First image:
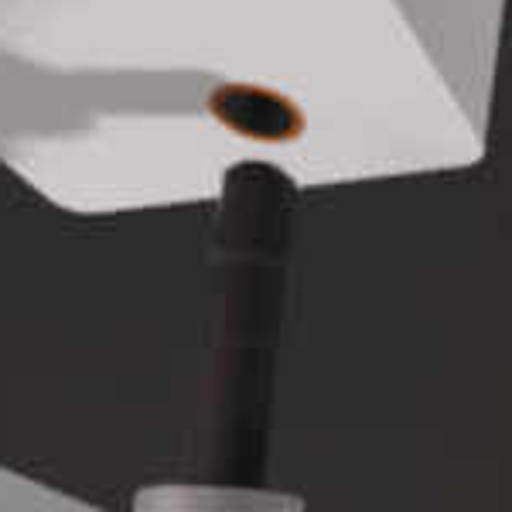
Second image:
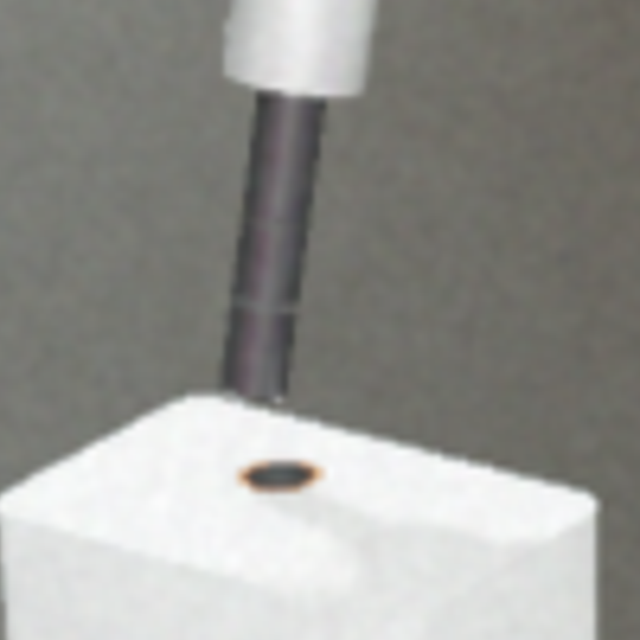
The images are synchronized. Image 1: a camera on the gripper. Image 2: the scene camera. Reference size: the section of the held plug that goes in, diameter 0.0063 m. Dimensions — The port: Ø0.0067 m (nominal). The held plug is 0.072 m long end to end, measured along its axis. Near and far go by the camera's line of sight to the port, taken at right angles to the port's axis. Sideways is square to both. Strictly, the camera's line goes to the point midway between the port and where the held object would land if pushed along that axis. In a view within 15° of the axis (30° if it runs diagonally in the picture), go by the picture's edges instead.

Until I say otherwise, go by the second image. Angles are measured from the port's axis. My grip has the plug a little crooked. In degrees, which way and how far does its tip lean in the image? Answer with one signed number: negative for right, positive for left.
10°
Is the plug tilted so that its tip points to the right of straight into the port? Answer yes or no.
no
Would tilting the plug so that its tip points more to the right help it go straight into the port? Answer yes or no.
yes
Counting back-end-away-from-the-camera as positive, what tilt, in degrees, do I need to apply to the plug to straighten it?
-9 degrees
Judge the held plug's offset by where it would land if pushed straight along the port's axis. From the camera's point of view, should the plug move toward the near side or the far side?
Toward the near side.
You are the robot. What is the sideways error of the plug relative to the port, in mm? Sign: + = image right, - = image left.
-2.3 mm
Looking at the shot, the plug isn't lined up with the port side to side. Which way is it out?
Left
